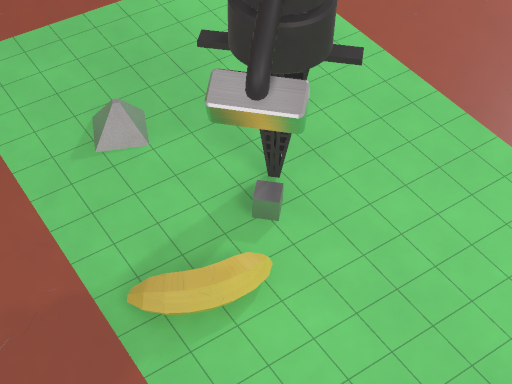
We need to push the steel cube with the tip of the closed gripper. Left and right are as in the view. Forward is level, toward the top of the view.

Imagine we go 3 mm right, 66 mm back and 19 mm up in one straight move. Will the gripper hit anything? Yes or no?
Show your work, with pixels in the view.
Path of the gripper's tip: (274, 172) to (281, 217)
Height above the table: 5 mm to 24 mm
After 22 mm, a finger hits the steel cube at (276, 191).
Answer: Yes
